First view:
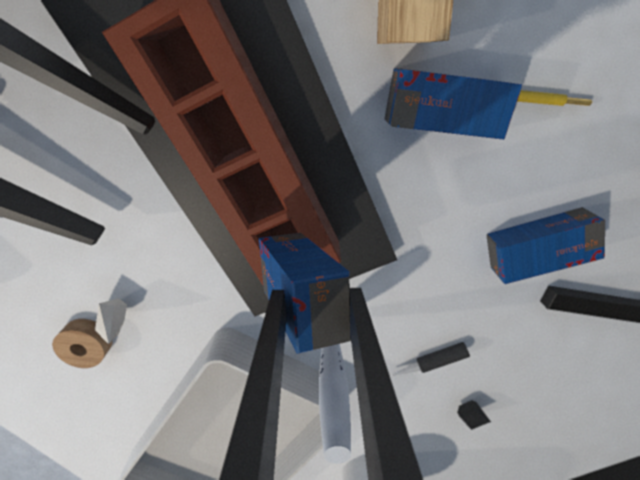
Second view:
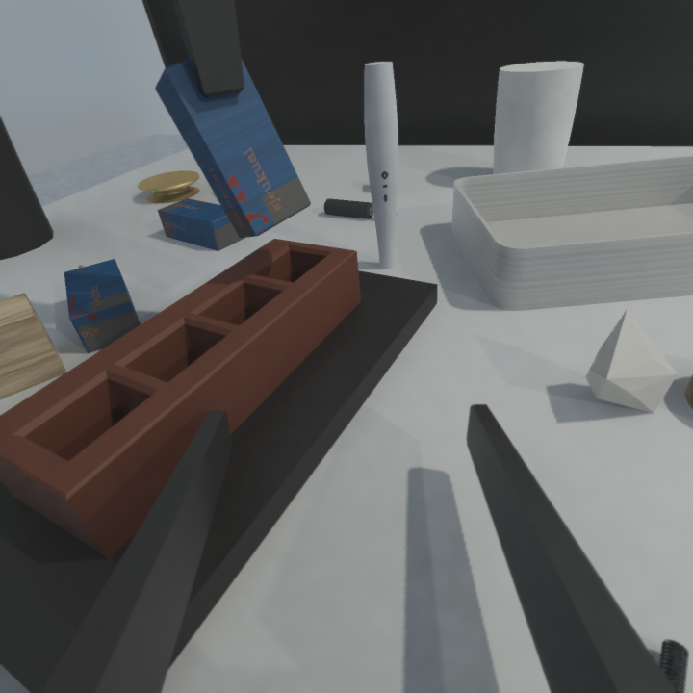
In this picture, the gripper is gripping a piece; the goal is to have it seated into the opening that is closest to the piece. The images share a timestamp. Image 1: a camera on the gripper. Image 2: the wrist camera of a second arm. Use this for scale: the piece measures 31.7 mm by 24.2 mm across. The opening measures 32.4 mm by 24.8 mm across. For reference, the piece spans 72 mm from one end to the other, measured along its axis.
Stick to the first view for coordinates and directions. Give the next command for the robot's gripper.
Tilt the piece's back end 16° left and 14° away from the camera, pivoting on its tip. Twist it 24° counterclockwise, as seen from its back end. Move the piece 0.6 mm right and 4.3 mm away from the camera. Then push it straight in.
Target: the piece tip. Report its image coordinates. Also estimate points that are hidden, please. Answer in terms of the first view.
[281, 261]
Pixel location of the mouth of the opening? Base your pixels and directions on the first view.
[284, 249]
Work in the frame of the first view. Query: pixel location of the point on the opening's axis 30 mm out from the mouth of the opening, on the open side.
[281, 274]
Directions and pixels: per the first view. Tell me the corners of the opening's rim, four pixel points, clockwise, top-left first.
[255, 236], [290, 220], [313, 262], [279, 276]
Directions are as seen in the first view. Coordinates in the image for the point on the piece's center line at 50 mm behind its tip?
[307, 293]
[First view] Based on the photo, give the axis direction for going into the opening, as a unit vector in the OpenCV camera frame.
[-0.01, -0.44, 0.90]
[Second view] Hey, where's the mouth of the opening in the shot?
[290, 262]
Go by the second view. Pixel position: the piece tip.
[275, 222]
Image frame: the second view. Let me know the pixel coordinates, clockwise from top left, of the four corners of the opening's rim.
[252, 272], [289, 246], [327, 252], [292, 280]
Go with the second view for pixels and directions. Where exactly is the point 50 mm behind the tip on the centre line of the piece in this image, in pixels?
[220, 117]
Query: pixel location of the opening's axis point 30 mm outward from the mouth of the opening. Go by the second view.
[280, 204]
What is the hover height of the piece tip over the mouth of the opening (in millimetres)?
22.6 mm
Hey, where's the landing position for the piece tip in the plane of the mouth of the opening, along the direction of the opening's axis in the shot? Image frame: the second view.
[283, 264]
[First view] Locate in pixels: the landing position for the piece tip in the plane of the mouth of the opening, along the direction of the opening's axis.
[284, 243]
